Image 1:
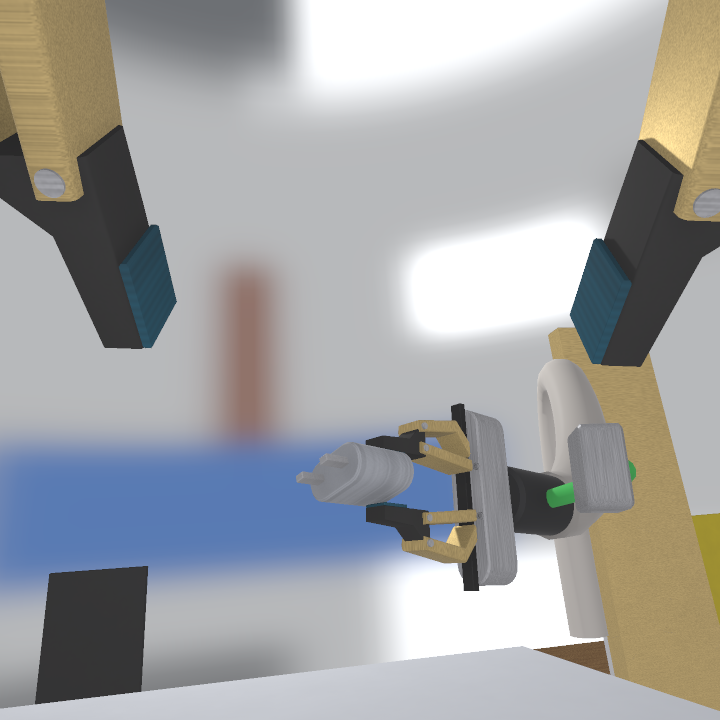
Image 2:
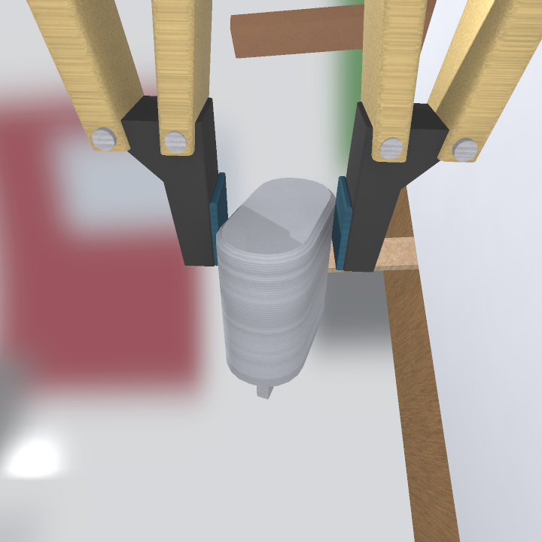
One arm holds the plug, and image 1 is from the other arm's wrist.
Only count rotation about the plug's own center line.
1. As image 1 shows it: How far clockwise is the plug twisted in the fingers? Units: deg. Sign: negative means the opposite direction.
-18

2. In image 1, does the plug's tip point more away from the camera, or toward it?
Toward

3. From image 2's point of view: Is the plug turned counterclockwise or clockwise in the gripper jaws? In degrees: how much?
Clockwise, 18 degrees

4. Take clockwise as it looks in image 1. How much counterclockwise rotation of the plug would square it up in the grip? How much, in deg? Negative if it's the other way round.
-18
